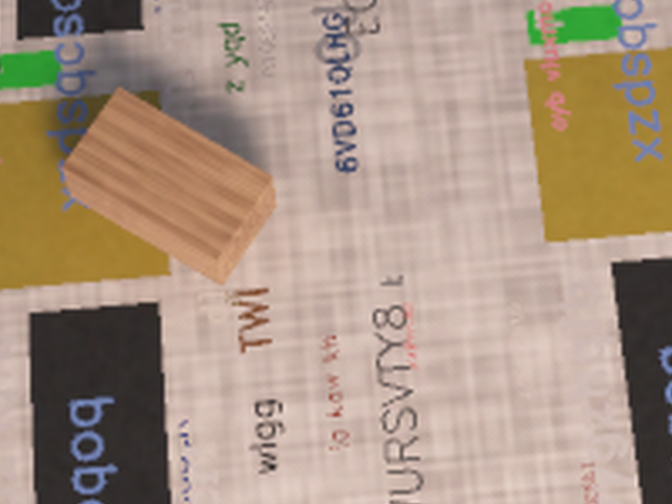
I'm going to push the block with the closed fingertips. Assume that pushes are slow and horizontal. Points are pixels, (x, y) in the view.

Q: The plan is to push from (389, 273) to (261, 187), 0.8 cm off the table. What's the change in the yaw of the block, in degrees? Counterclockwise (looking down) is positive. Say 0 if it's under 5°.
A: 7
